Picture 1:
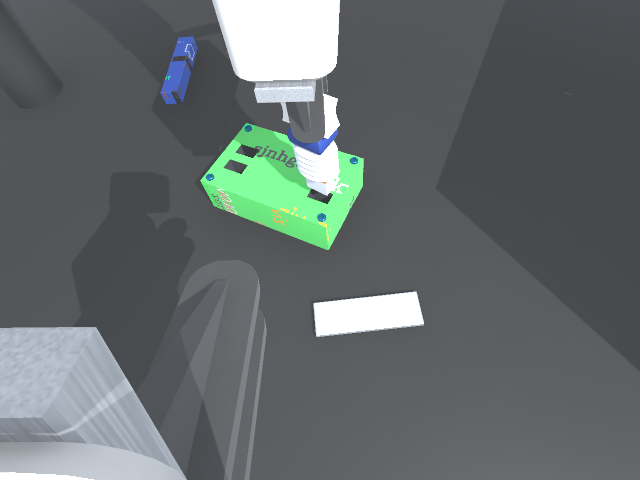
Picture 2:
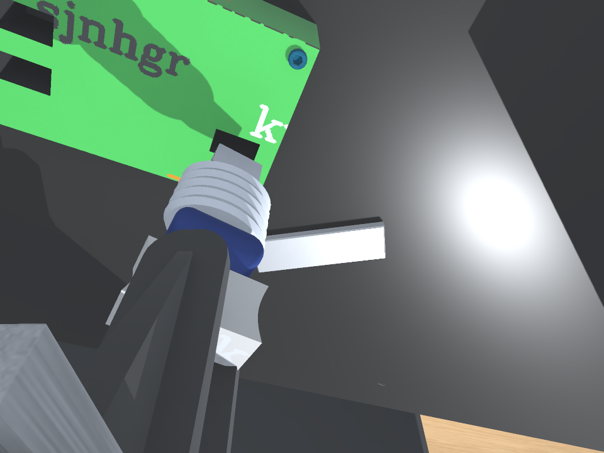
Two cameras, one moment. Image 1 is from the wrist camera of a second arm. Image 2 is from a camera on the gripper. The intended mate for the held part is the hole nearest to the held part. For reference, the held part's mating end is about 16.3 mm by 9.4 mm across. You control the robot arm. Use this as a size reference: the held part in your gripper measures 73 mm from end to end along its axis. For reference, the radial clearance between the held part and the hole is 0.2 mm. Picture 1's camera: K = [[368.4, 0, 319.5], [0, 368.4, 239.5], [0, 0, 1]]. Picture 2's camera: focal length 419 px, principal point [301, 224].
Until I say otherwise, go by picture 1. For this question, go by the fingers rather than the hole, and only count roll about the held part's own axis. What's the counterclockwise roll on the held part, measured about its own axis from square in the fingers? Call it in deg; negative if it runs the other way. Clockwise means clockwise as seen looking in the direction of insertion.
-31
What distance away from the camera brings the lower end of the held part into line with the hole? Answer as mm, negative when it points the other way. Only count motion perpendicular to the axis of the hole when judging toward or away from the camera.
1.0
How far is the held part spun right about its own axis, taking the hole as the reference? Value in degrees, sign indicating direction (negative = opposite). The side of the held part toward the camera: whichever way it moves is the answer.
-8
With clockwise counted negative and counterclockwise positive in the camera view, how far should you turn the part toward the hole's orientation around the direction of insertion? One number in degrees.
+8°
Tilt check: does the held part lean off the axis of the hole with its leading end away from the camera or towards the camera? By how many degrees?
0 deg
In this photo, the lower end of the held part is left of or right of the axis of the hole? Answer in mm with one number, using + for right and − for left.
1.5
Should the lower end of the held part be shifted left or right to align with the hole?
Left
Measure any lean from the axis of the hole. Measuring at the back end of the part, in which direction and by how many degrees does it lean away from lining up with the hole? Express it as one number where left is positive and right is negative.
+2°
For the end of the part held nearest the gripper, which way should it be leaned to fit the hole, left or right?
right
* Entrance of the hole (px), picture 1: [320, 195]
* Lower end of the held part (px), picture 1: [321, 186]
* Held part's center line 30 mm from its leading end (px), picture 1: [316, 155]
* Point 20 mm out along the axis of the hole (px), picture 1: [317, 177]
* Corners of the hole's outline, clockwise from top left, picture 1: [312, 186], [333, 194], [327, 204], [306, 196]
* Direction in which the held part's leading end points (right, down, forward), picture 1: [0.11, 0.51, 0.85]
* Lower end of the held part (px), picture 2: [235, 163]
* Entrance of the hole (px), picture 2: [234, 147]
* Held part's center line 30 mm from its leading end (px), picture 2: [220, 214]
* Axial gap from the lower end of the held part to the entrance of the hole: 10.7 mm
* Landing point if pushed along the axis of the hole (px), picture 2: [239, 149]
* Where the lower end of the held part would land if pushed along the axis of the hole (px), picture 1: [322, 196]
